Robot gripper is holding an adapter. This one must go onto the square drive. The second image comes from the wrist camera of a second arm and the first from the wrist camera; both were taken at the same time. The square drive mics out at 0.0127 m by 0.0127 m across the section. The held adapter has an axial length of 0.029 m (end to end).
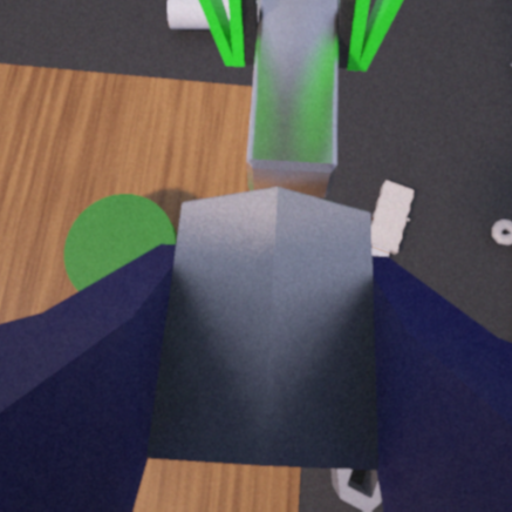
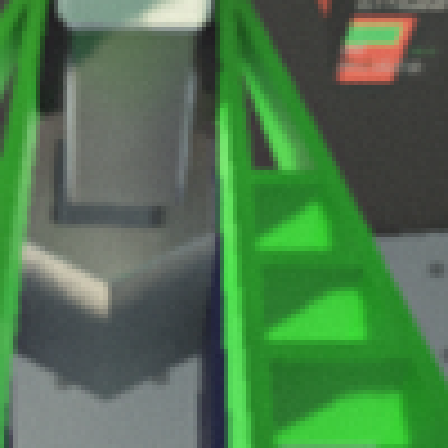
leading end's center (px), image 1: (275, 223)
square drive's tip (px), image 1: (290, 183)
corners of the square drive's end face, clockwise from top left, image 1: (252, 168), (330, 172), (323, 197), (253, 193)
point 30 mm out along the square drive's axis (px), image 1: (279, 419)
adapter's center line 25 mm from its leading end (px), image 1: (264, 424)
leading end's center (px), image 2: (109, 182)
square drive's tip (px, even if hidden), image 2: (125, 163)
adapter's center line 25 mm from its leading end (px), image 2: (106, 292)
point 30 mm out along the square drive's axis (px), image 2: (119, 292)
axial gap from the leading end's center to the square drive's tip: 6 mm
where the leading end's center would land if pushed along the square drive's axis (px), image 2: (109, 154)
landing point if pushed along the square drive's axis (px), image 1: (277, 186)

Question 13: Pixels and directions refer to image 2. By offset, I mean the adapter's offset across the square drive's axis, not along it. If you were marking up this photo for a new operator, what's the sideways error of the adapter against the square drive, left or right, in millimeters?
Left, 2 mm

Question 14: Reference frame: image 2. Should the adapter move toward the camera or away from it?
toward

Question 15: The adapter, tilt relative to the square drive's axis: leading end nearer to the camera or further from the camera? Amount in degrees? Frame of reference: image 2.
further, 2.4 deg

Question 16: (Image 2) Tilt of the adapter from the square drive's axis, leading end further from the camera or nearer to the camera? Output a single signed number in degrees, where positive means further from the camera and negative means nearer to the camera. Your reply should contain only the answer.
2.4
